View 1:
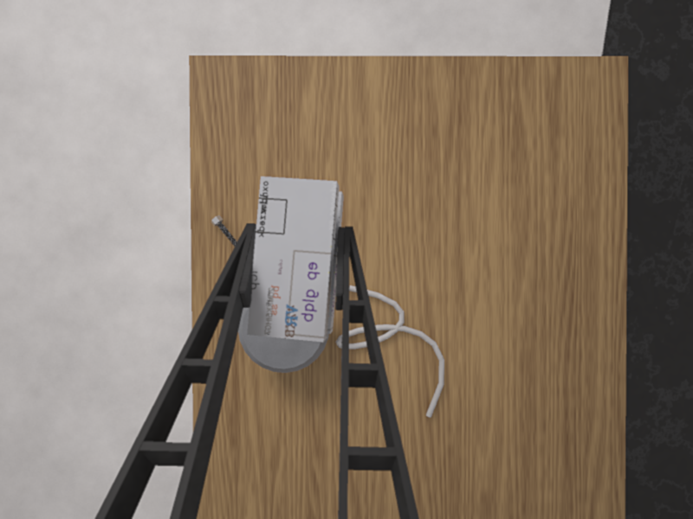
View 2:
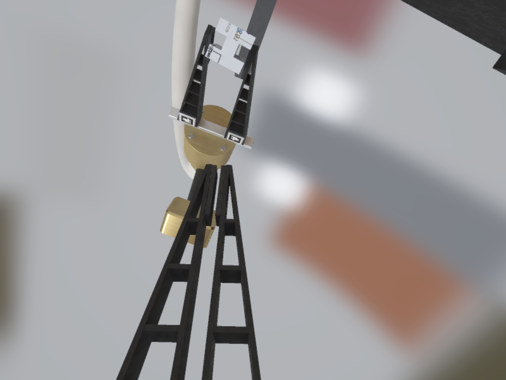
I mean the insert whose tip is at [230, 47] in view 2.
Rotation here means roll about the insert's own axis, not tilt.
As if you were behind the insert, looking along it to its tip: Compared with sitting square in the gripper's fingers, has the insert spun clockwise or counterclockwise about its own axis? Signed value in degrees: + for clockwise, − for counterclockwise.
-6
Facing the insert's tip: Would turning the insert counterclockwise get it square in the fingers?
Yes
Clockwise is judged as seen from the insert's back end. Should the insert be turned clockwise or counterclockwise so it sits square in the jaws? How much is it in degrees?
Clockwise, 6°
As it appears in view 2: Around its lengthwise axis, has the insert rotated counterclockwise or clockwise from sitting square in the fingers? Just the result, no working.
Clockwise
